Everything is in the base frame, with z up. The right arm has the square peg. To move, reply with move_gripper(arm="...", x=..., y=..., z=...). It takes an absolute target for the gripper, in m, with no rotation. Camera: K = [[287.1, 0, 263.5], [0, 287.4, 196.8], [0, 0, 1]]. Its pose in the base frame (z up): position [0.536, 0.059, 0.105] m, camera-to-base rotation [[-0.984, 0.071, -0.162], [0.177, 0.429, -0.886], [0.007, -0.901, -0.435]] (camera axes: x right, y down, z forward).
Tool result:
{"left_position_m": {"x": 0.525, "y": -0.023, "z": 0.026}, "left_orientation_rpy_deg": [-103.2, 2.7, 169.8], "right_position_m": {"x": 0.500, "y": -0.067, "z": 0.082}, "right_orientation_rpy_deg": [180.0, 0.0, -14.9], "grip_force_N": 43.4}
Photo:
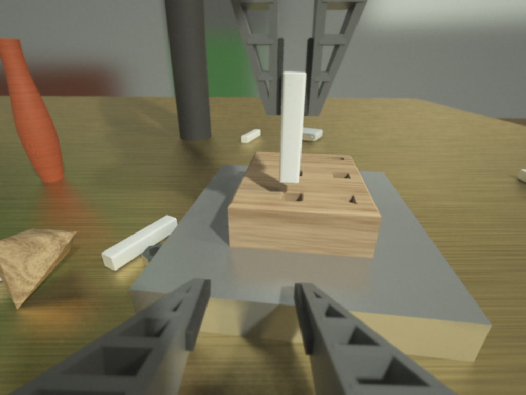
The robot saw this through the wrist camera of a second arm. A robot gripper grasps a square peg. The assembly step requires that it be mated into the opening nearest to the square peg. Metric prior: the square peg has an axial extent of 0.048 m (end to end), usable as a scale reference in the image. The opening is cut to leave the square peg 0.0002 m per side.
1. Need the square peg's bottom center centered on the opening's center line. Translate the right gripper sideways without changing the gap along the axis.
move_gripper(arm="right", x=0.499, y=-0.065, z=0.082)
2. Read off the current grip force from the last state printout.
43.4 N
